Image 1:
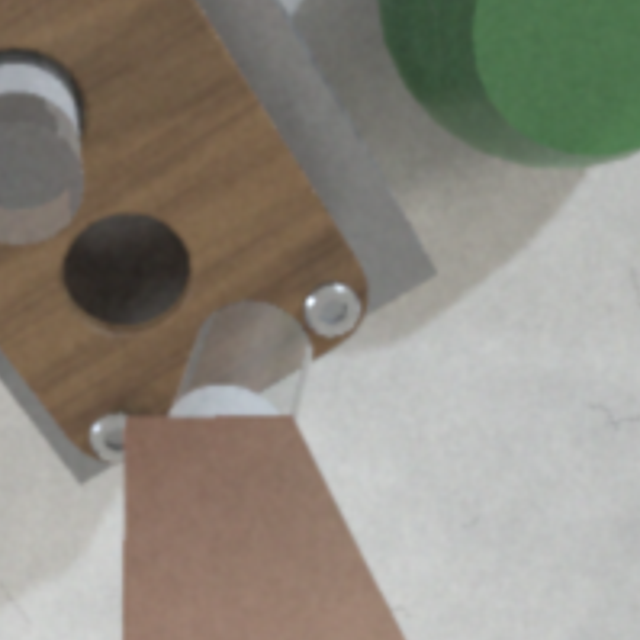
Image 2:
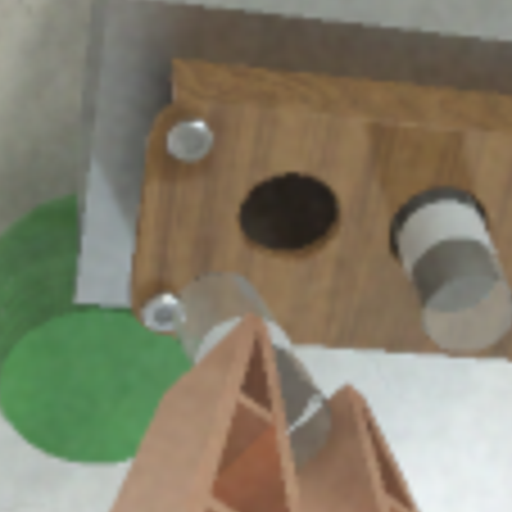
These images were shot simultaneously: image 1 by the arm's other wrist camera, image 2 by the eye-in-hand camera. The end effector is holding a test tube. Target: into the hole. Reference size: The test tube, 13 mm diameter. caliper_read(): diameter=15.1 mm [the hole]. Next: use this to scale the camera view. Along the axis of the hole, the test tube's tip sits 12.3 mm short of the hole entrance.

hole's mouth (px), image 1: [127, 275]
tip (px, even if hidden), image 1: [255, 348]
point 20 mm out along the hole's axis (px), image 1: [140, 350]
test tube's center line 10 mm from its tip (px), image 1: [241, 394]
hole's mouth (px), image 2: [289, 218]
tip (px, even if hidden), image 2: [216, 311]
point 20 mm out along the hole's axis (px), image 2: [305, 296]
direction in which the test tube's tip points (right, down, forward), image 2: [-0.23, -0.33, 0.92]
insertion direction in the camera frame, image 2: [-0.10, -0.56, 0.82]
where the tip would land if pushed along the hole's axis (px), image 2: [210, 264]
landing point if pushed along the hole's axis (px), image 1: [241, 303]
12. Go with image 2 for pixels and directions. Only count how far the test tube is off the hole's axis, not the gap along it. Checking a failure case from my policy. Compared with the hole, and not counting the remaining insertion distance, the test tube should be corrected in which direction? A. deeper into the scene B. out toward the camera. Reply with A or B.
B
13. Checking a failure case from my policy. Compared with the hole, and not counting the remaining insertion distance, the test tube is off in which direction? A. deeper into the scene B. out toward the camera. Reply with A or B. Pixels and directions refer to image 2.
A
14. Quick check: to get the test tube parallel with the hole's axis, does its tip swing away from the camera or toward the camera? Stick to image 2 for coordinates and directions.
toward
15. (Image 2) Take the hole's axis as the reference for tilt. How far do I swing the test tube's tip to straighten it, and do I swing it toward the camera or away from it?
14°, toward the camera
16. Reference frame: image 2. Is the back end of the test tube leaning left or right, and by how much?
Right, 9°
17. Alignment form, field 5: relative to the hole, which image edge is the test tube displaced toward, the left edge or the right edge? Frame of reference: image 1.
Right edge
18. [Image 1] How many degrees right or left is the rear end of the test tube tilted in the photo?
16° left.
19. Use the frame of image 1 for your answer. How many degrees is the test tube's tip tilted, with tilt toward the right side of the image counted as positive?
16°
